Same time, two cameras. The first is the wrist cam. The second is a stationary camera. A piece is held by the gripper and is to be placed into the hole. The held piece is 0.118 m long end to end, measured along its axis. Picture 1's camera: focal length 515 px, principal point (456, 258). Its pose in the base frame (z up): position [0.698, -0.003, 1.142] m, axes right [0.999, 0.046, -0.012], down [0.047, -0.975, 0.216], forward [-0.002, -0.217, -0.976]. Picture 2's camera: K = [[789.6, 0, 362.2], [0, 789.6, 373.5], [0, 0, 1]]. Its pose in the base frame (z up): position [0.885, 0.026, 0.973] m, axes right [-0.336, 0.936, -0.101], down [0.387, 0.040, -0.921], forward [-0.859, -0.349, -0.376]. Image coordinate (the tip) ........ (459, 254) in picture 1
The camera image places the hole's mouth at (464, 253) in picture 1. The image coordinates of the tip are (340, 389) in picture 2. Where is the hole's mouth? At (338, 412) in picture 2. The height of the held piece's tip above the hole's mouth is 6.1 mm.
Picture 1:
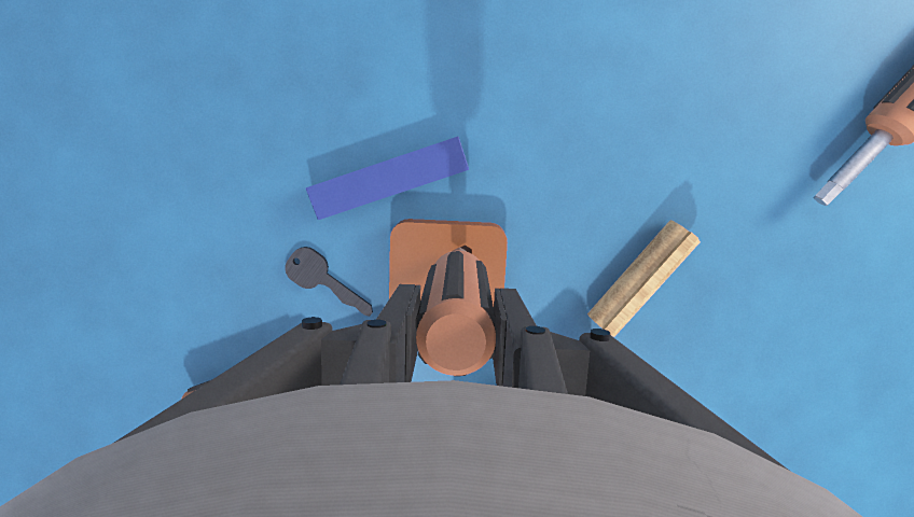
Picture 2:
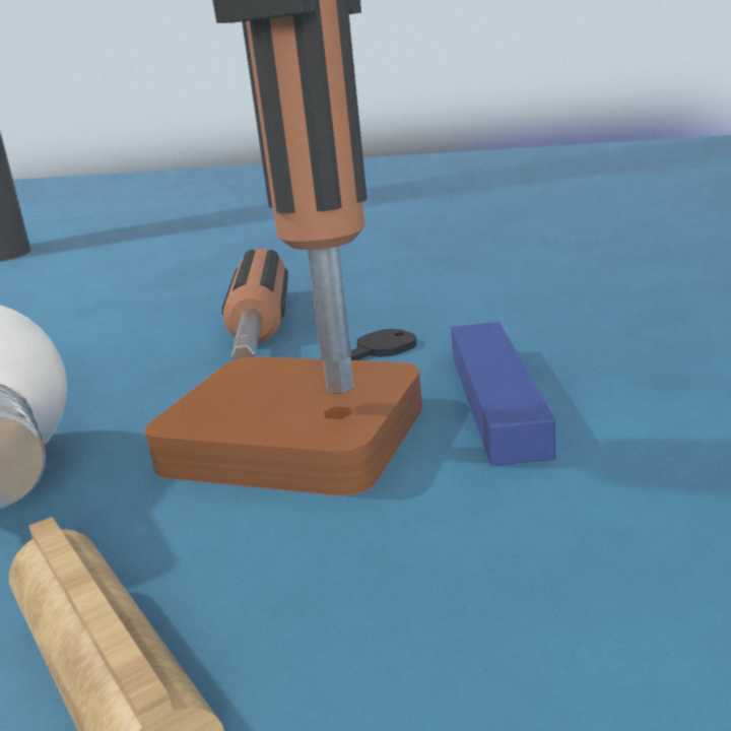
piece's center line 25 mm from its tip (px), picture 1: (458, 266)
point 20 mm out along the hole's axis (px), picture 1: (464, 261)
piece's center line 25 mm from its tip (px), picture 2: (329, 303)
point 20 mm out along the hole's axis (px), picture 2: (329, 346)
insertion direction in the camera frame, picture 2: [0.10, 0.92, 0.38]
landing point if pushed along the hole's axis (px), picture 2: (342, 408)
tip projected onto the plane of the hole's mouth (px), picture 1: (459, 252)
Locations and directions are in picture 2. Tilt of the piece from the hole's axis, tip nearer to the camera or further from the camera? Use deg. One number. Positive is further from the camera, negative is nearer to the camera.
0
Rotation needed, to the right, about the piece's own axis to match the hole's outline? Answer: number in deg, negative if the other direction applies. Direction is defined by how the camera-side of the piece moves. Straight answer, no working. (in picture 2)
0
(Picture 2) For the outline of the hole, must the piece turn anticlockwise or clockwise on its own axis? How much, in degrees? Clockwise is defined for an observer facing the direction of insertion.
0°
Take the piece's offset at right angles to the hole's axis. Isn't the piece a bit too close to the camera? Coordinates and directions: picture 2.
No
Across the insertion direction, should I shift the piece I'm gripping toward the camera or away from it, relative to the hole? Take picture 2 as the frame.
I should shift it toward the camera.
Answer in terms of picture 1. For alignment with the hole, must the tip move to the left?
no
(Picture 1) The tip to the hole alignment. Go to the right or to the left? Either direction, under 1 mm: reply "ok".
right
